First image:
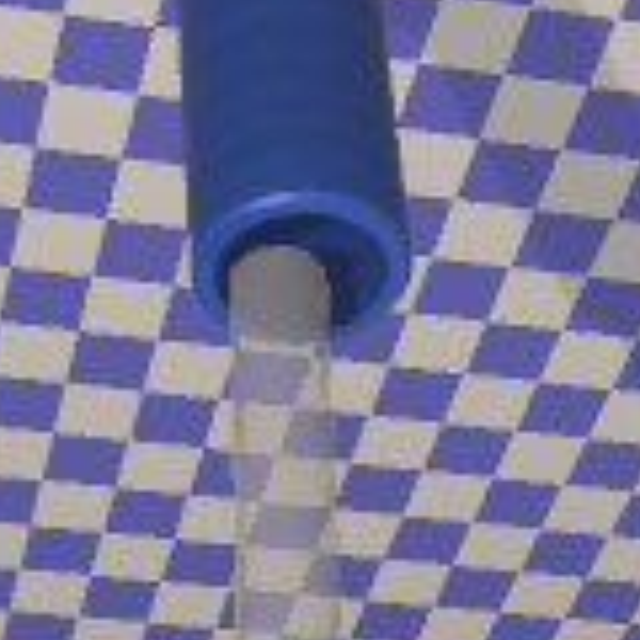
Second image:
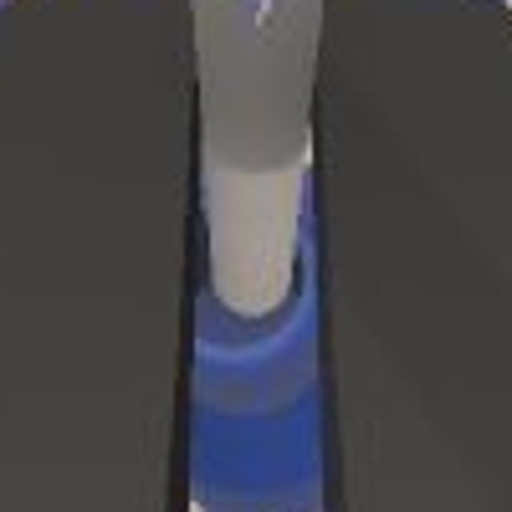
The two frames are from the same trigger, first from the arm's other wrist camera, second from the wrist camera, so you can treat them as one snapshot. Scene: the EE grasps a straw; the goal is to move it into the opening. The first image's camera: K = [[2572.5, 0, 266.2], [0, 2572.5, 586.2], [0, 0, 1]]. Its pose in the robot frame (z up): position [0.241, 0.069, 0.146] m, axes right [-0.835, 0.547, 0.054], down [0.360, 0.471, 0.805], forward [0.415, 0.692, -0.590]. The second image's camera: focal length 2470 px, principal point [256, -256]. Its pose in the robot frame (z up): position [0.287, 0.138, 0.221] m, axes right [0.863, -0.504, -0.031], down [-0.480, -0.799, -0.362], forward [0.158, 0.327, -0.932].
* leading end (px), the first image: [278, 279]
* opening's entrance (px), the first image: [302, 275]
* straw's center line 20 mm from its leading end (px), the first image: [286, 551]
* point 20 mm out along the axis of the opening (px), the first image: [325, 546]
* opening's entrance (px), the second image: [232, 274]
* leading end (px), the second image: [251, 275]
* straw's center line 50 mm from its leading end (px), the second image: [255, 126]
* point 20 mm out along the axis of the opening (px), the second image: [220, 223]
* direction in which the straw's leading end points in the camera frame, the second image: [0.00, 0.36, 0.93]
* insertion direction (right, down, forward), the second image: [0.03, 0.36, 0.93]
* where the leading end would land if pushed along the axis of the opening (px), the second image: [251, 276]
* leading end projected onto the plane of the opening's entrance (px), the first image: [278, 275]
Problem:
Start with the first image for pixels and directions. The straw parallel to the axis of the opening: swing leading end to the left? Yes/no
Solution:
yes
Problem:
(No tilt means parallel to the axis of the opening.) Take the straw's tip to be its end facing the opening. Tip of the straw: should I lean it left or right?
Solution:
Left.
